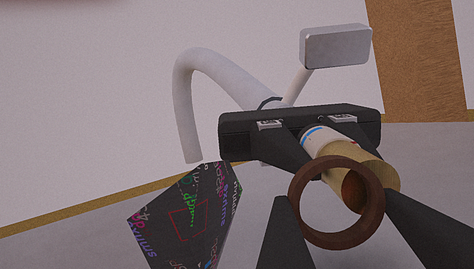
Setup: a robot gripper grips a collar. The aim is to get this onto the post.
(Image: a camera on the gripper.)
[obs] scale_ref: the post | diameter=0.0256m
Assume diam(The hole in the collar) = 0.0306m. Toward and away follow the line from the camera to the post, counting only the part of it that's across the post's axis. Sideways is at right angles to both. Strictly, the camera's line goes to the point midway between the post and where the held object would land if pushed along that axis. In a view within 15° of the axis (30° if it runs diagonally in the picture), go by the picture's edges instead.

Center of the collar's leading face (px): (331, 198)
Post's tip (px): (370, 188)
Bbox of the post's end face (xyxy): [341, 159, 400, 215]
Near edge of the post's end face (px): (351, 168)
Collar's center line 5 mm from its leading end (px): (335, 202)
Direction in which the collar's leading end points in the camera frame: [0.00, -0.11, 0.99]
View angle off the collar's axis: 26.4°
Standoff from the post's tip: 0.0018 m
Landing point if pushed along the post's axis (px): (329, 196)
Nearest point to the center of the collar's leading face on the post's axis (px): (372, 190)
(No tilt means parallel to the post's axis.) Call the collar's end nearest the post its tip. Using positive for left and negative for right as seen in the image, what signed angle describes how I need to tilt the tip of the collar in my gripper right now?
-3.3°
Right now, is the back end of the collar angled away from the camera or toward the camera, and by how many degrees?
Toward the camera, 3.9 degrees
